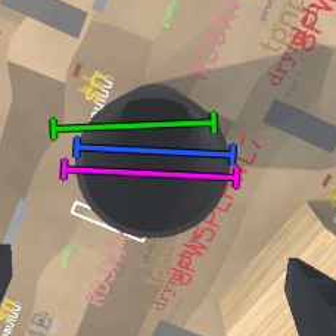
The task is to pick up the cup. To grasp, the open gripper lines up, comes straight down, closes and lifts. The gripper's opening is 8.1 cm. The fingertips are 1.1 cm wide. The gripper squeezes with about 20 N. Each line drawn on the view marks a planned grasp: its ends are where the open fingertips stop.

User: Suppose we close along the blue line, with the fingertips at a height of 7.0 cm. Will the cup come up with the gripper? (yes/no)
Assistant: yes
